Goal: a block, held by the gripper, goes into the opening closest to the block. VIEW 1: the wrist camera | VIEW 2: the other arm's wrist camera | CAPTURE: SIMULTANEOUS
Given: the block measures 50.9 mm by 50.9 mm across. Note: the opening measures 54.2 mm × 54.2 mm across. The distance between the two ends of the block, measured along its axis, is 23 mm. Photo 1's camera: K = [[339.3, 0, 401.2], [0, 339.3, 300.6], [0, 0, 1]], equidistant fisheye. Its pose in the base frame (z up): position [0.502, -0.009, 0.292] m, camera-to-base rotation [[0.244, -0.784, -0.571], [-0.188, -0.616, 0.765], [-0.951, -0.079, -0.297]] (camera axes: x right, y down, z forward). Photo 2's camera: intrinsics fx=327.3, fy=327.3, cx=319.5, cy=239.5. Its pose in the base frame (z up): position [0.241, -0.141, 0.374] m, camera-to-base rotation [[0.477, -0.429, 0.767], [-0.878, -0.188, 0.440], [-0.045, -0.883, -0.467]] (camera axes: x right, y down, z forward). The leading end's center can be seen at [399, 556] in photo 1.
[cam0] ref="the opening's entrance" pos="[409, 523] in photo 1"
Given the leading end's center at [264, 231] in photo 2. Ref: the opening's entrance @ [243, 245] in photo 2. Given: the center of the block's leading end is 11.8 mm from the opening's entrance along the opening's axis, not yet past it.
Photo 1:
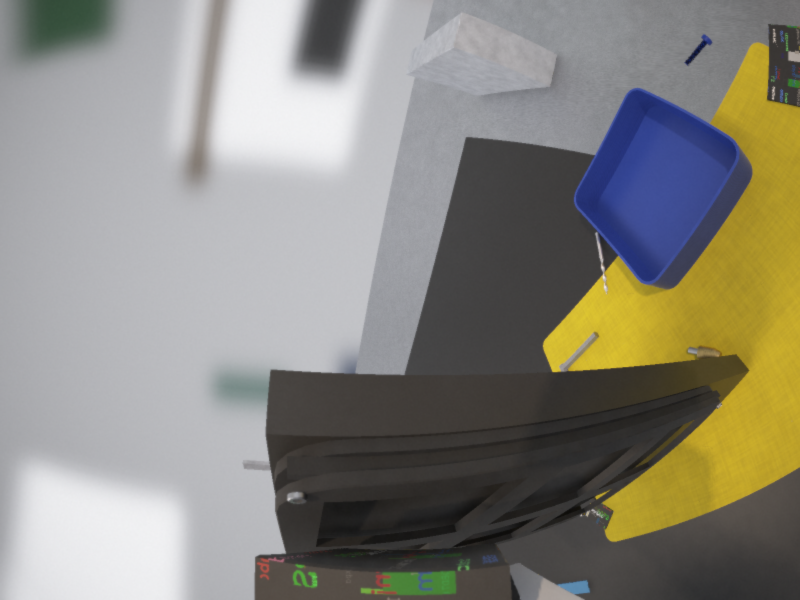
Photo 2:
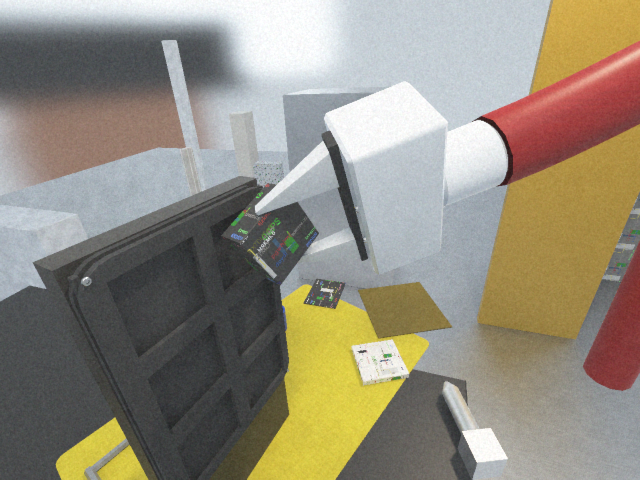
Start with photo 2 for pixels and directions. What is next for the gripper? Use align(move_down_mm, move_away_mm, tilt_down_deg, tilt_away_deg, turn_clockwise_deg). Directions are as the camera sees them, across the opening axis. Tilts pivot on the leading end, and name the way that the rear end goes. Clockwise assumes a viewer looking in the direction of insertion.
align(13.5, -5.1, -4, 16, 28)
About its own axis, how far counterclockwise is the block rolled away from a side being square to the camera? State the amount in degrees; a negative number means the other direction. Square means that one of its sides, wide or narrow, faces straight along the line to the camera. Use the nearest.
-25.8
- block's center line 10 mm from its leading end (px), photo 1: [400, 591]
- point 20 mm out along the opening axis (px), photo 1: [423, 584]
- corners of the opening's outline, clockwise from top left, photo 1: [324, 502], [528, 476], [456, 531], [315, 547]
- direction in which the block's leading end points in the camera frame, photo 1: [-0.03, -0.79, 0.61]
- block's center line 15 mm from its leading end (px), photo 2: [276, 235]
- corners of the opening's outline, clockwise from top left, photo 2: [209, 226], [261, 198], [269, 258], [224, 294]
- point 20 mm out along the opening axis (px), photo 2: [265, 250]
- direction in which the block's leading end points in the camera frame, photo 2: [-0.71, -0.21, 0.67]
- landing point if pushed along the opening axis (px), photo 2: [252, 228]
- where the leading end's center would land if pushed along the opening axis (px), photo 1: [391, 516]
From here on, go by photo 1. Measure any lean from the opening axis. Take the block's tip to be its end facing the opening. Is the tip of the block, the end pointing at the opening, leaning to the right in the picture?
Yes
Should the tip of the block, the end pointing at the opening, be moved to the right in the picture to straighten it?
No
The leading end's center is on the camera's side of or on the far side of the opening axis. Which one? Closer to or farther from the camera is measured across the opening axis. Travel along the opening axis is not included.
camera's side
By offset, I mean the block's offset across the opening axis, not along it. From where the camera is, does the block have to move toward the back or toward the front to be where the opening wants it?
back
